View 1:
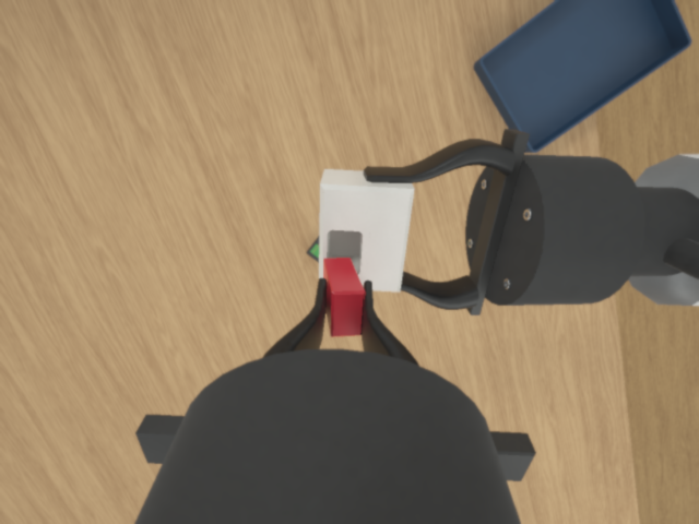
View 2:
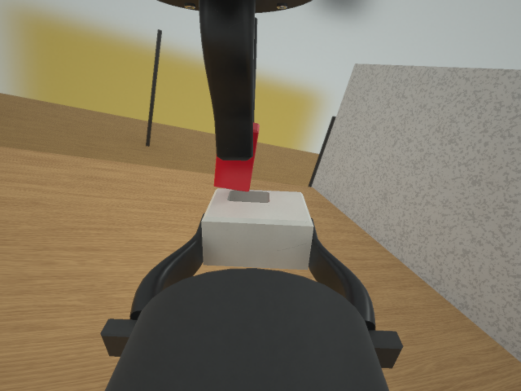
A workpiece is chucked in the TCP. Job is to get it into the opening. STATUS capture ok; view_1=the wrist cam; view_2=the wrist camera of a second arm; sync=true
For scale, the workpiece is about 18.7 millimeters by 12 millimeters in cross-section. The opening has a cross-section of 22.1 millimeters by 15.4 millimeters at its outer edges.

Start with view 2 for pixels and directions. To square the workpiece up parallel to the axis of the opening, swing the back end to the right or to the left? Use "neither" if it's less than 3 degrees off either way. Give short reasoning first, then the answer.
Tip at (232, 184)
10 mm back along its center line: (234, 168)
If it were straight, that would be at (232, 166)
The difference has a component of 2.0 px to the right
At about 1.92 px/mm, that's 2.0 / 1.92 = 1.0 mm
Its back end leans asin(1.0 / 10) = 6° that way, so its tip points to the left
Answer: left
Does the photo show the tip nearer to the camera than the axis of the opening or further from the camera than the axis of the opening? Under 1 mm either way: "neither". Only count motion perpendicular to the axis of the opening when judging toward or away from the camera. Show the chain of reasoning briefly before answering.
View 2: tip at (232, 184), opening at (248, 196)
View 1: tip at (336, 276), opening at (344, 253)
Let g be the gap along the axis, d the offset away from view 2's camera, and s the offset to the right in view 2
s ≈ -8.9 mm
In view 2 it looks 5.9 mm out along the axis: 0.92 g + 0.39 d + 0.01 s = 5.9
In view 1 it looks -2.8 mm across the axis (right is positive): -1.0 d - 0.09 s = -2.8
Solving: g = 5.0 mm, d = 3.6 mm
Answer: further
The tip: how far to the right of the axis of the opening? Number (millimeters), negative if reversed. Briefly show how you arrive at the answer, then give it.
Tip at (232, 184), opening at (248, 196)
Gap along the axis ≈ 5.1 mm
Pushed straight in, it lands at (232, 193)
Its miss has a component of 16.5 px to the left
Scale that way ≈ 1.85 px/mm
Offset = 16.5 / 1.85 = 8.9 mm
Answer: -8.9
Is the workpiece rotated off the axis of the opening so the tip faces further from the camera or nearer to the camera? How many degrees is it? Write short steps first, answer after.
If it were straight, the workpiece would be seen about 70° from end-on
It's seen about 59° from end-on
Its back end leans 70 - 59 = 11° nearer to the camera, so its tip points further from the camera
Answer: further, 11 degrees
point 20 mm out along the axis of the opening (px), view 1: (342, 276)
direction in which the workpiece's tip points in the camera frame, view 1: [-0.15, -0.37, 0.91]
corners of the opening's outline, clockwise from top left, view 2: (230, 190), (269, 191), (269, 203), (226, 201)
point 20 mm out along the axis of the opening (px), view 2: (250, 159)
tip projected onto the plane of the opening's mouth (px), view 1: (336, 271)
